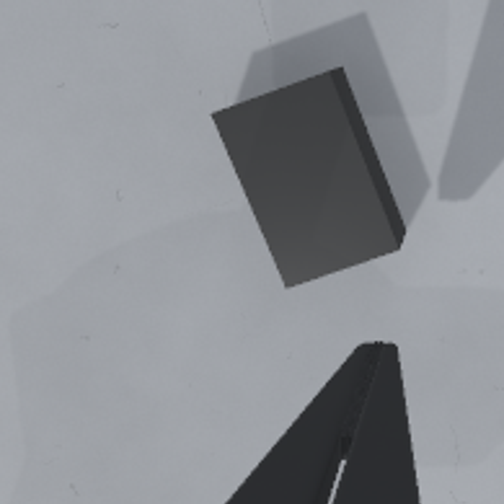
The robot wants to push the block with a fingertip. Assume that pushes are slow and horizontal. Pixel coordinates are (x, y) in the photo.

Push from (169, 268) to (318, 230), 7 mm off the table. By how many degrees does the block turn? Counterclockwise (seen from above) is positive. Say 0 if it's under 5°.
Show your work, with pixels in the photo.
In the photo, it goes mostly right.
The center of mass is at (314, 175).
The push's line passes below the center of mass.
Pushing right, below the center of mass, turns it counterclockwise.
Answer: 27
